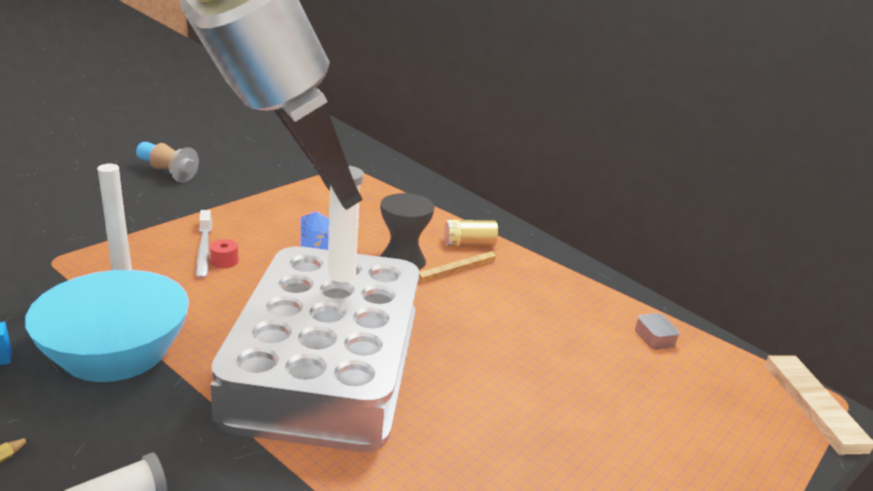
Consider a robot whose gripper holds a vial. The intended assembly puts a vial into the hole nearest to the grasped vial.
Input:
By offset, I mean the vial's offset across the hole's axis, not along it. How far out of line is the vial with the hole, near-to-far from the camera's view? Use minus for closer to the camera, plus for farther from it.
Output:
-2.7 mm

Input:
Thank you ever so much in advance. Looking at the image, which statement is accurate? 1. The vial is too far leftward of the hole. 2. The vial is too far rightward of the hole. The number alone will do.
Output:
2
